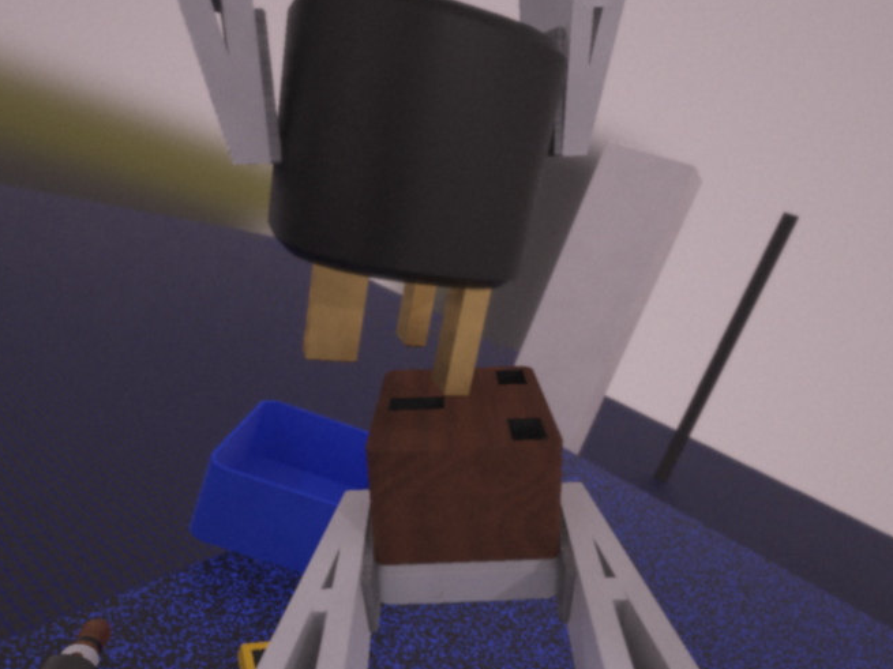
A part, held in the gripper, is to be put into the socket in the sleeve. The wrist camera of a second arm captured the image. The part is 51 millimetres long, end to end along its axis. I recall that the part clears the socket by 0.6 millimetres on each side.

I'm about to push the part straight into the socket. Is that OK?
Not yet. Tilt the part's rear end 12° left, pivoting on its tip. Roll it 20° clockwise, as seen from its rear end. Move the part 14.2 mm right and 3.1 mm towards the camera. Then slide it straight in.

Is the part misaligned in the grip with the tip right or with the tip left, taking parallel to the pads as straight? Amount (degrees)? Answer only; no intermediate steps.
left, 12°

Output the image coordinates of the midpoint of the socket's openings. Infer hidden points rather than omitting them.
[461, 401]

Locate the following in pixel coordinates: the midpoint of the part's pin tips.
[374, 360]

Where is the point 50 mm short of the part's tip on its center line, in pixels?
[426, 33]

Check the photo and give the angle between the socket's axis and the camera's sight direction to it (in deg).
67°

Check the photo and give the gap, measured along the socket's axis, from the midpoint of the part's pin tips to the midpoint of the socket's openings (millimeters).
7.0 mm

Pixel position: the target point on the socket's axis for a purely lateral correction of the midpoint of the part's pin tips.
[460, 362]

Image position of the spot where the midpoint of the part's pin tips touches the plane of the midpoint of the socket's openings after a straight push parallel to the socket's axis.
[377, 399]

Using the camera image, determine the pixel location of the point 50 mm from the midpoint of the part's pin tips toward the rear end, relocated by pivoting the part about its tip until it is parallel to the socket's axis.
[349, 26]
